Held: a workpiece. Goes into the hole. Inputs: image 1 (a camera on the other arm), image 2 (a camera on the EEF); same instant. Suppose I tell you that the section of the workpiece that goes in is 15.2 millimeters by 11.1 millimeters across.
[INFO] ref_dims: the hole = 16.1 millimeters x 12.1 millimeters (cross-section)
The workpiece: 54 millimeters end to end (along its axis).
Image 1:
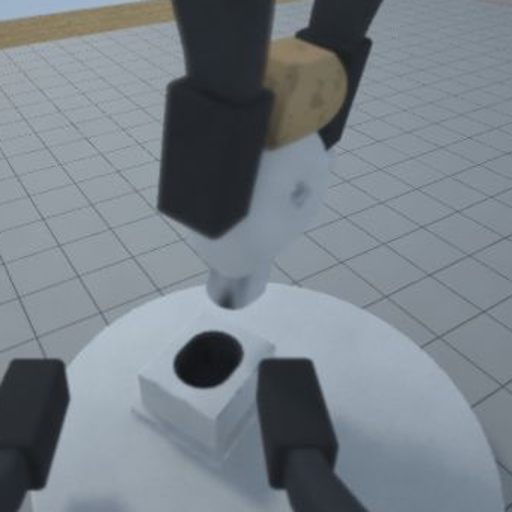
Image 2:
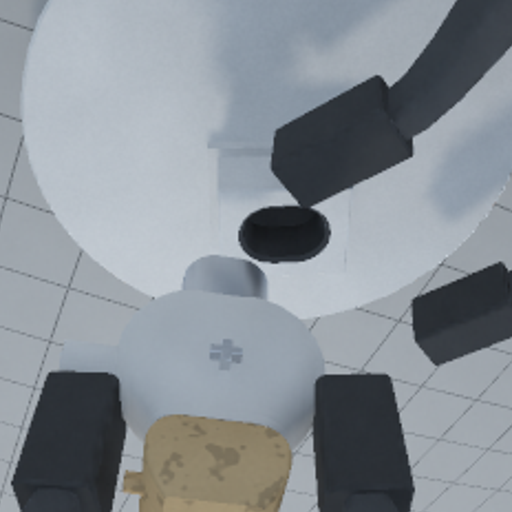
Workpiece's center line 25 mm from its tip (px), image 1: [257, 198]
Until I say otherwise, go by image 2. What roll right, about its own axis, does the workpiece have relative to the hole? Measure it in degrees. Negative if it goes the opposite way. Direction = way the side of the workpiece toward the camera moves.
9
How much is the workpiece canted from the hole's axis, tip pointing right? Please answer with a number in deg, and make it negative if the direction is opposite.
2
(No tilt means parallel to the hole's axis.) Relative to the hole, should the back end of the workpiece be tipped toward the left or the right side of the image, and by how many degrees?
Toward the right side, 2 degrees
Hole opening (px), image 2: [284, 235]
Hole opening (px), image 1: [208, 358]
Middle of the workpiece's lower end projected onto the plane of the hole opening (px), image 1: [233, 327]
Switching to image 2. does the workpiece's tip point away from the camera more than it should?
yes
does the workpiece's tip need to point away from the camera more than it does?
no
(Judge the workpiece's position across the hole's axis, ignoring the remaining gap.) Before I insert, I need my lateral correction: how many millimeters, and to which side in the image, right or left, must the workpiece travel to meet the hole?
11.5 mm, right
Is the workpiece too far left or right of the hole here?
left
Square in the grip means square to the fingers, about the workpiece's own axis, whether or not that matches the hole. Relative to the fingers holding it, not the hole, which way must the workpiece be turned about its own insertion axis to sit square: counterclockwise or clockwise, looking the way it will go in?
Counterclockwise
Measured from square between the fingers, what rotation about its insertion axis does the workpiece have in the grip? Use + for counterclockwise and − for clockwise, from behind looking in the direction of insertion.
-9°
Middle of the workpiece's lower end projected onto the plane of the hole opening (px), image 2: [224, 238]
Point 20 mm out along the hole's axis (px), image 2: [293, 306]
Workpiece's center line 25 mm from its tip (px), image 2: [219, 373]
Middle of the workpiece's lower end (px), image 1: [235, 289]
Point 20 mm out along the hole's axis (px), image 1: [208, 293]
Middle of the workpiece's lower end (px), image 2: [225, 281]
